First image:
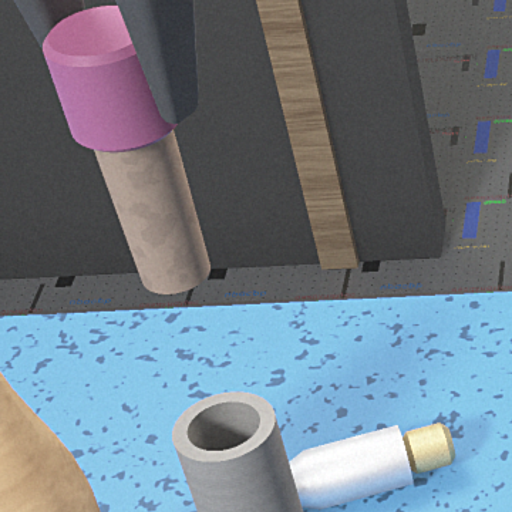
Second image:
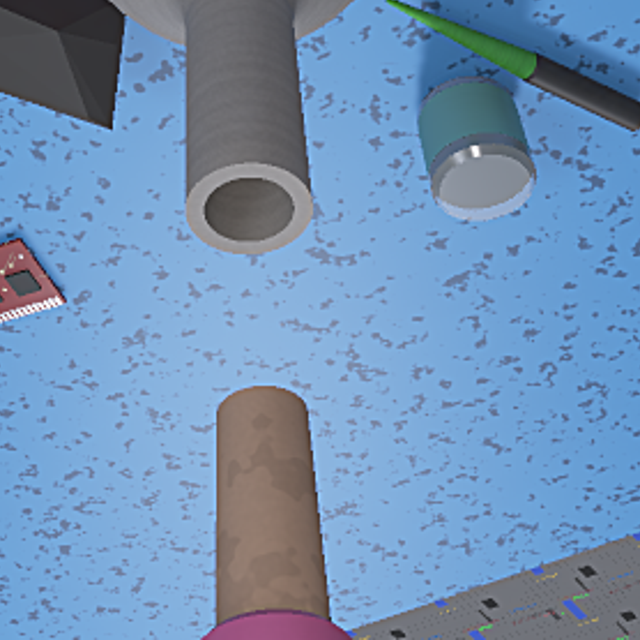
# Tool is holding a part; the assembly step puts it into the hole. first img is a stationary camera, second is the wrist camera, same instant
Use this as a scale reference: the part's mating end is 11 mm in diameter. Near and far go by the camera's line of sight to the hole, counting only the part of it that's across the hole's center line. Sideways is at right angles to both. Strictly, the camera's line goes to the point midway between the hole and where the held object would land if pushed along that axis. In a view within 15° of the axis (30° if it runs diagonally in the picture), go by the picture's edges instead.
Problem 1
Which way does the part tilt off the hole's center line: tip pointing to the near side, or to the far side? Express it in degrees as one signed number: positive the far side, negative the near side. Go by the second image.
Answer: 0
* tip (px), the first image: (176, 273)
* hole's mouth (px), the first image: (223, 426)
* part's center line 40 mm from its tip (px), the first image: (101, 38)
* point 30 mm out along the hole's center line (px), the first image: (177, 281)
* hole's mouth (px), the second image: (249, 210)
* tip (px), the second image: (262, 414)
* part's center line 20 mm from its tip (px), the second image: (271, 584)
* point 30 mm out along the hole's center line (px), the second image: (258, 401)
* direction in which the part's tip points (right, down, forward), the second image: [-0.02, -0.63, 0.77]
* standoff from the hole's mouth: 31.7 mm
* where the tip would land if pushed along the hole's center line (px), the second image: (251, 210)
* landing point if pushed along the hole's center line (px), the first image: (225, 426)
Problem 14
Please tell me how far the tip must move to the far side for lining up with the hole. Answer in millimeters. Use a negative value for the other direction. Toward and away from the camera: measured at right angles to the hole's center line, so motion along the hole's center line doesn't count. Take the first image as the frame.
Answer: +0.2
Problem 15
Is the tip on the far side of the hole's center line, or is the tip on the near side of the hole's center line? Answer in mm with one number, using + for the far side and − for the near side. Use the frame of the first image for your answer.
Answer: -0.2
